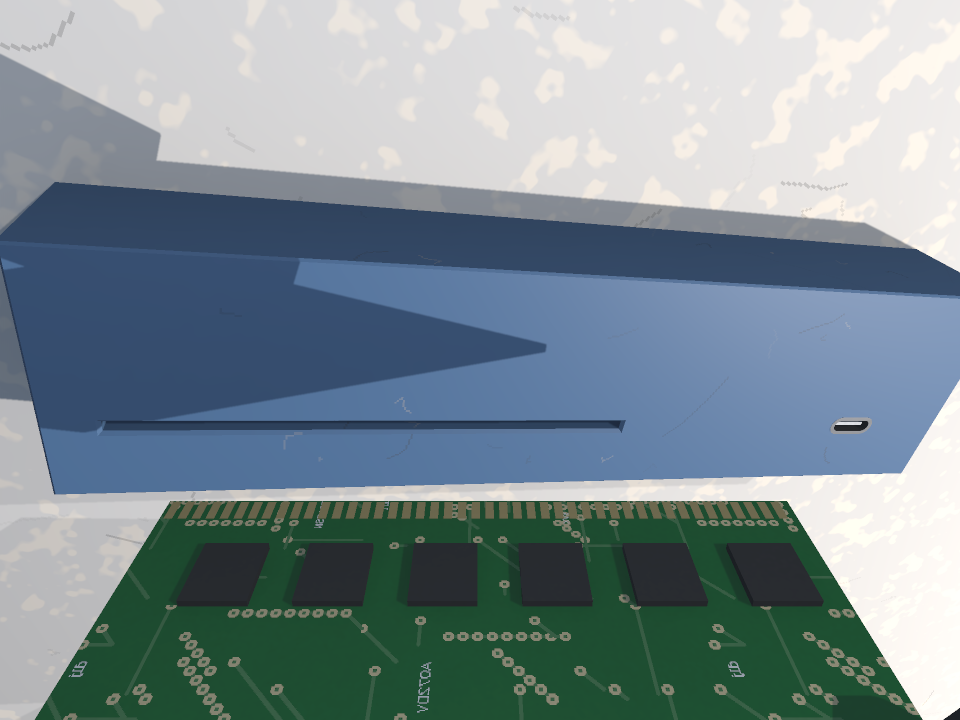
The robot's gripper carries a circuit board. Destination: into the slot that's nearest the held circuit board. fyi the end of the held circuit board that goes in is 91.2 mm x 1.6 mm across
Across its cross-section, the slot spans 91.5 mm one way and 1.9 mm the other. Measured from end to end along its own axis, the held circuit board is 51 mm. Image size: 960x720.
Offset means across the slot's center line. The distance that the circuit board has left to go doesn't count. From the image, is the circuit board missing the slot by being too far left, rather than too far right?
No
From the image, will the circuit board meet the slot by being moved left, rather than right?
Yes
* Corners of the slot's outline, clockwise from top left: (113, 423), (612, 422), (610, 430), (114, 432)
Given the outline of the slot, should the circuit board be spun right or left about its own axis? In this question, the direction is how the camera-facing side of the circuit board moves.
Right
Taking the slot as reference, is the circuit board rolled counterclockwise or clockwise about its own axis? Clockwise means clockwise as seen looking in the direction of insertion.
Counterclockwise
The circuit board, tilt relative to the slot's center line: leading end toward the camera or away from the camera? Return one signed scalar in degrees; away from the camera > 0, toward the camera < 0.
6
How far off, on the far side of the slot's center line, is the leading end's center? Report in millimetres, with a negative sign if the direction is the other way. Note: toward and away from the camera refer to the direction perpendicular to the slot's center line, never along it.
-1
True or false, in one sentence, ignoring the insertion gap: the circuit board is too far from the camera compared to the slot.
False, it is not too far from the camera.
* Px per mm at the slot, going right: 5.7
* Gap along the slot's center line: 24 mm
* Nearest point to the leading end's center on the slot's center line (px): (399, 529)
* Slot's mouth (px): (385, 427)
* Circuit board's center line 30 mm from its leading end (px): (478, 686)
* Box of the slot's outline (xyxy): [113, 422, 612, 432]
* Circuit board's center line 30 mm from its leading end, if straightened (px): (532, 695)
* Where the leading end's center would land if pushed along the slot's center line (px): (451, 407)
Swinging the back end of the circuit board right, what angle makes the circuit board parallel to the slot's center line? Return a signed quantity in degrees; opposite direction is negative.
11
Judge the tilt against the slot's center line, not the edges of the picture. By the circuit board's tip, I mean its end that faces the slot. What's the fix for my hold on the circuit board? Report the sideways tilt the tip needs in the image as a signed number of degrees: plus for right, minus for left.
-11°
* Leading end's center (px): (478, 504)
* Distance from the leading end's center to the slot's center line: 12 mm
